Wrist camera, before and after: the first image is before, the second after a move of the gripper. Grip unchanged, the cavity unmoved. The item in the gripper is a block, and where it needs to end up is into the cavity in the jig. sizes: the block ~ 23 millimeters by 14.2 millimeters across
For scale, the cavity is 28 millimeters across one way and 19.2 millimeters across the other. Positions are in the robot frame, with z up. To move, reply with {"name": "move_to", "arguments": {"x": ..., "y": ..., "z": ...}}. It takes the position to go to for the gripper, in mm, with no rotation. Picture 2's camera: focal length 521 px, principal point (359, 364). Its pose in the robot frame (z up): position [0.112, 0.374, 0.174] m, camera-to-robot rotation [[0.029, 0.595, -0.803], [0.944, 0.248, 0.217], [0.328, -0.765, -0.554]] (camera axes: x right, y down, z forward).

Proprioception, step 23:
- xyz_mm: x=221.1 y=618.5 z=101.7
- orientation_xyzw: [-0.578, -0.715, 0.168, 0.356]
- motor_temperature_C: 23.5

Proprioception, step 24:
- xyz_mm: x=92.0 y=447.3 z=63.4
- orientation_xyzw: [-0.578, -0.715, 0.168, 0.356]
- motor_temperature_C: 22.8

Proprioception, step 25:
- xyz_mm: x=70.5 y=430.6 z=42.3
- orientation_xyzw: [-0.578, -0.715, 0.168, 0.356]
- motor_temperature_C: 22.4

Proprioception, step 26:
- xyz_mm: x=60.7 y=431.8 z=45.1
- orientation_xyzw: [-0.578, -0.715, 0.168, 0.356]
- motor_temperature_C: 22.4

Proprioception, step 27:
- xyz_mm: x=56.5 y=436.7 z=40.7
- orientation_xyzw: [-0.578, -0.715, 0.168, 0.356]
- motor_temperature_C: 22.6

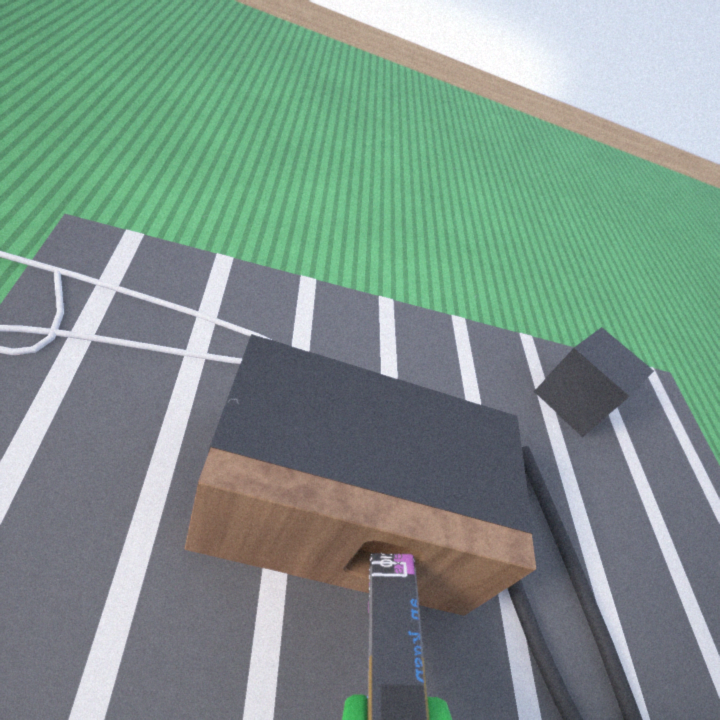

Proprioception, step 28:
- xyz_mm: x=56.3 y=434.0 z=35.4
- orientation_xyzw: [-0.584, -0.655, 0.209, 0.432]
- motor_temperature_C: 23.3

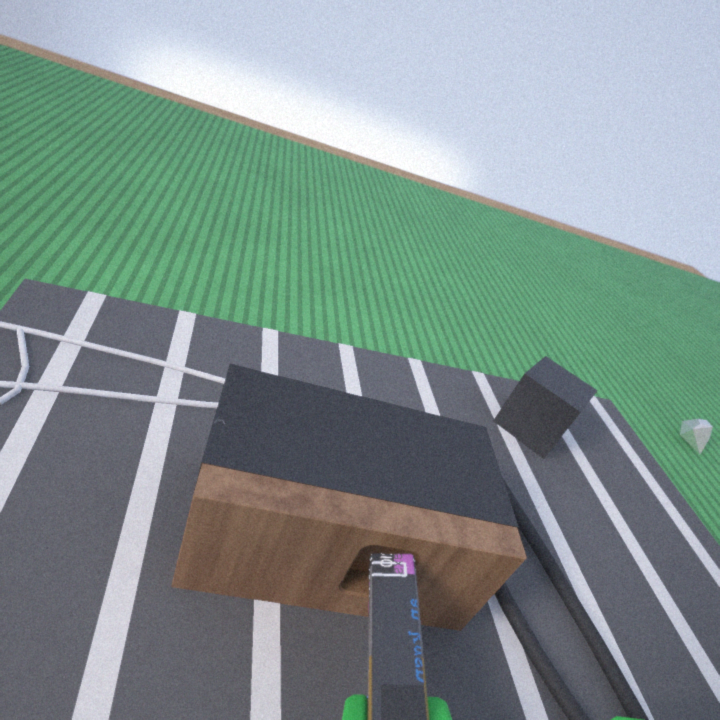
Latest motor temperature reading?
23.3 C
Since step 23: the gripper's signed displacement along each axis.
x=-164.8 y=-184.5 z=-66.3
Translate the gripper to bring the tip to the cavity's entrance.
{"name": "move_to", "arguments": {"x": 53.9, "y": 430.4, "z": 33.6}}
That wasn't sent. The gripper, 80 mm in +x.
{"name": "move_to", "arguments": {"x": 136.3, "y": 434.0, "z": 35.4}}
